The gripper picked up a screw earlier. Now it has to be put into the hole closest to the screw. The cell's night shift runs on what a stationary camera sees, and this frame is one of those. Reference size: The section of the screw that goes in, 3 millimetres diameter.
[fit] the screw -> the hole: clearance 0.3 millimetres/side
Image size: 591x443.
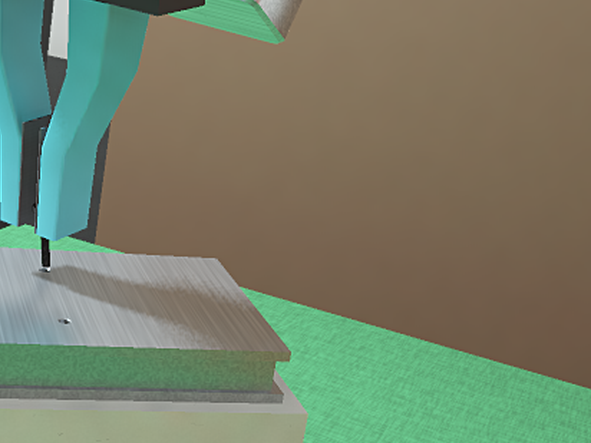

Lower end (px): (46, 265)
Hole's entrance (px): (44, 270)
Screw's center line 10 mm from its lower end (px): (44, 238)
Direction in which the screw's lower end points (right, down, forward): [0.01, 0.94, 0.34]
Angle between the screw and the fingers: 6°
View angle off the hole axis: 70°
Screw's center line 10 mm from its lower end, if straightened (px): (49, 237)
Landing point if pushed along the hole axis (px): (45, 270)
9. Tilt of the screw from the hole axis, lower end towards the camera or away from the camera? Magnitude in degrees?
Unclear from this view: somewhere between 15° towards and 17° away. I'd look again from closer, or from another side.
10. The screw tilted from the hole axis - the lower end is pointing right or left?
Right
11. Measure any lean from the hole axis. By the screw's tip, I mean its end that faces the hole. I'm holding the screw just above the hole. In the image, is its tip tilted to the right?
Yes
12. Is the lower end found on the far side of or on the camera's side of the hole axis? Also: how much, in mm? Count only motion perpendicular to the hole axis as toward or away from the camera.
Camera's side, 0.7 mm
